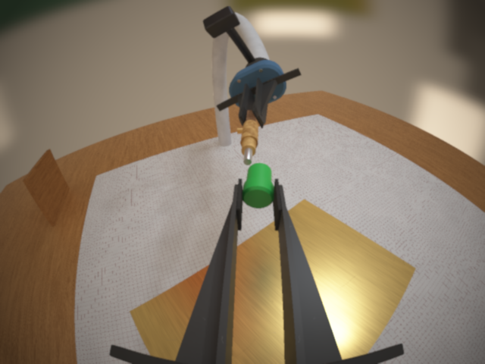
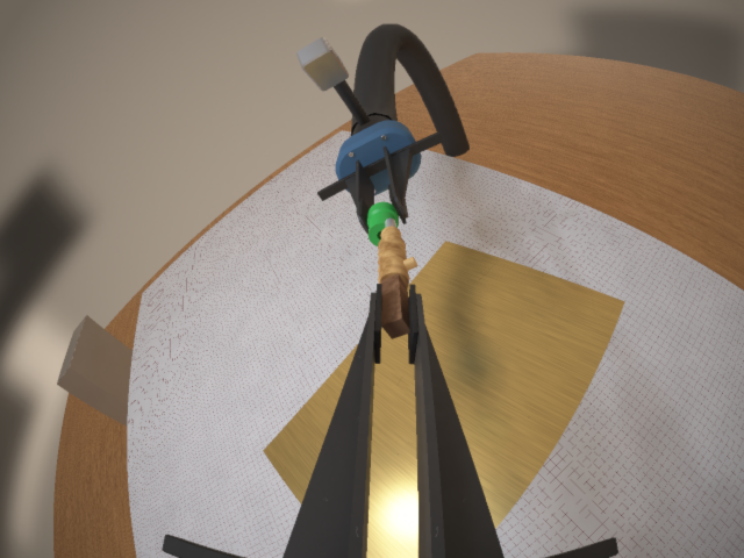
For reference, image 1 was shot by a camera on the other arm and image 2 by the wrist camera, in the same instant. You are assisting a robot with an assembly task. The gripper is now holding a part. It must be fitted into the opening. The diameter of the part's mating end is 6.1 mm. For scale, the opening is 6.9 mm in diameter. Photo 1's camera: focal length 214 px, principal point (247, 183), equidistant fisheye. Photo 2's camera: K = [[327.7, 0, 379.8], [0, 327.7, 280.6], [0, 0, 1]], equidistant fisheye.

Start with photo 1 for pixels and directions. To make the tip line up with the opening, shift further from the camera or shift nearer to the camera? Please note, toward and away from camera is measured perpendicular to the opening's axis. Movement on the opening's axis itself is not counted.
further
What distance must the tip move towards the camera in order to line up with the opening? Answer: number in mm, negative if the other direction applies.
-6.6
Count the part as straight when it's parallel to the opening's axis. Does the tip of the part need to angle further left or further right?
Further left
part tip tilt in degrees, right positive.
2
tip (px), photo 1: (247, 162)
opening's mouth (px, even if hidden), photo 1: (259, 172)
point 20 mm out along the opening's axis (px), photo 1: (260, 156)
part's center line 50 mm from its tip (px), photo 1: (250, 128)
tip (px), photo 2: (390, 222)
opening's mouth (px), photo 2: (382, 235)
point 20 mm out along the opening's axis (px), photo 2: (381, 255)
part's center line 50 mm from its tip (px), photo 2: (393, 276)
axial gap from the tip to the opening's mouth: 2.1 mm
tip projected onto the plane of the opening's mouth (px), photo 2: (390, 220)
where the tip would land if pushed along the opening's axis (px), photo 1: (247, 163)
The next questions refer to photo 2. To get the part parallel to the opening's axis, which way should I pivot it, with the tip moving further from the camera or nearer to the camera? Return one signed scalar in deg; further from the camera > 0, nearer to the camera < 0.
-1
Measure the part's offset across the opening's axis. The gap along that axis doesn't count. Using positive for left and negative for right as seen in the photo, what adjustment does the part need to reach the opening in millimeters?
+4.3 mm
